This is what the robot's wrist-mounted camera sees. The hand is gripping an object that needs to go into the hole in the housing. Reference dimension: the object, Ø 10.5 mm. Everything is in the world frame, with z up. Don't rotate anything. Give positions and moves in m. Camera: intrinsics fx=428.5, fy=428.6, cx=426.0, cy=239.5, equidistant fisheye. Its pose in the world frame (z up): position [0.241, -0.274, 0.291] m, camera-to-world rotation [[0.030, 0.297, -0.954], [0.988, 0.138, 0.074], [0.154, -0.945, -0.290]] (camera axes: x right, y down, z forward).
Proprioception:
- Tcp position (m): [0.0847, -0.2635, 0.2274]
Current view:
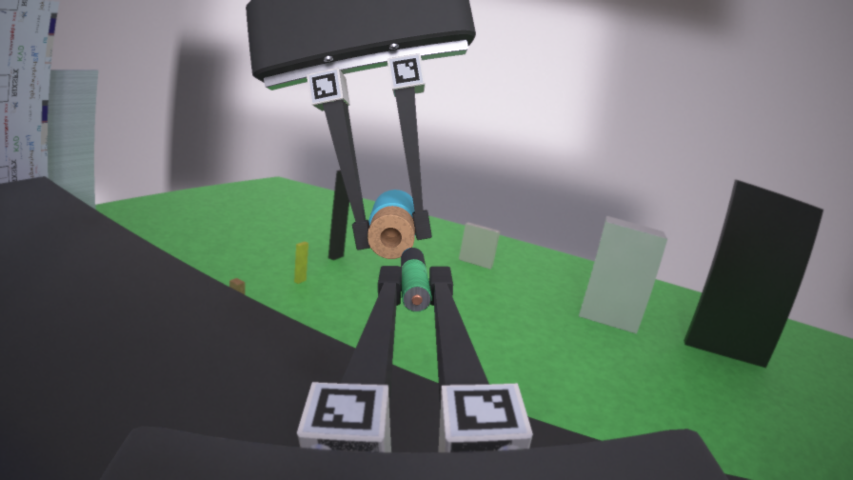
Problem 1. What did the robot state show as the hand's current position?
[0.0847, -0.2635, 0.2274]
